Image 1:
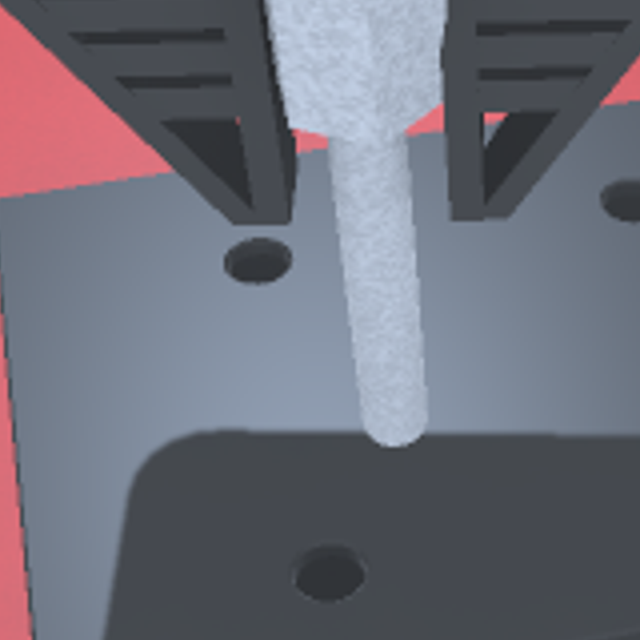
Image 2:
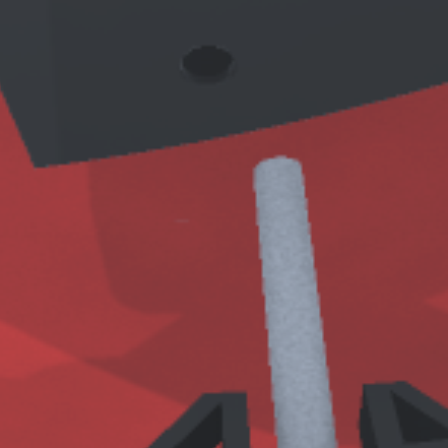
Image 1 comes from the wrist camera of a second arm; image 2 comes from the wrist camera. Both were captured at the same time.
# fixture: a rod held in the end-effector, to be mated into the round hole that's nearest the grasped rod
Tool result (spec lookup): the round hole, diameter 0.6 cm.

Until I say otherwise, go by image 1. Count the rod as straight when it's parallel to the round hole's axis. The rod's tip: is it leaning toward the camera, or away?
away
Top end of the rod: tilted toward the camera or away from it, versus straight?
Toward
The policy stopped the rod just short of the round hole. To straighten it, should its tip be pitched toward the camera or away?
Its tip should be pitched toward the camera.
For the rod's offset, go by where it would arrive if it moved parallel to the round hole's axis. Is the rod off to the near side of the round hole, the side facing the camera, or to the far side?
near
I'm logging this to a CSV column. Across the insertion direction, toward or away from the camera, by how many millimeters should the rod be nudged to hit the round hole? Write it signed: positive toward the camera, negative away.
-1
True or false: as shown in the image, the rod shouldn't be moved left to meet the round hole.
False
